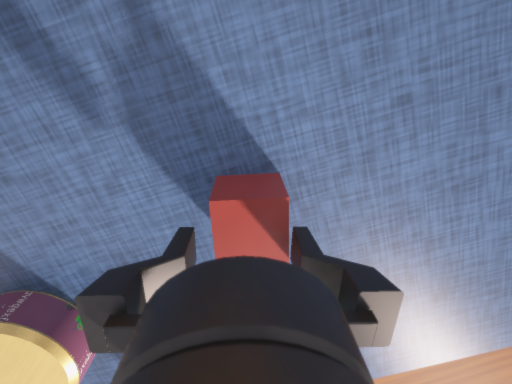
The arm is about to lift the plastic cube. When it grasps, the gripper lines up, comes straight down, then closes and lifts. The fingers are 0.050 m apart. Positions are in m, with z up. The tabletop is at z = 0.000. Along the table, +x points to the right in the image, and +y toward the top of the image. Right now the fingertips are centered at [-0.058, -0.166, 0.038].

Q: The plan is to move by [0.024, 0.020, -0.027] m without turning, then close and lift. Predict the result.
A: A finger hits the plastic cube on the way in.

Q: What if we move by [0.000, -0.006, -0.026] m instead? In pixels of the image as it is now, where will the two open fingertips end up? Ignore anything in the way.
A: [203, 228] and [284, 228]

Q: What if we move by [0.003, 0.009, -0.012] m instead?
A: [202, 217] and [293, 217]

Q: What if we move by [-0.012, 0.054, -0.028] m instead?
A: [173, 129] and [266, 131]

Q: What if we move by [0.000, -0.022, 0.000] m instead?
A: [198, 279] and [289, 278]

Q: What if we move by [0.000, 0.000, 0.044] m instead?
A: [175, 310] and [310, 307]

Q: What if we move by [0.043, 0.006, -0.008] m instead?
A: [276, 225] and [366, 225]
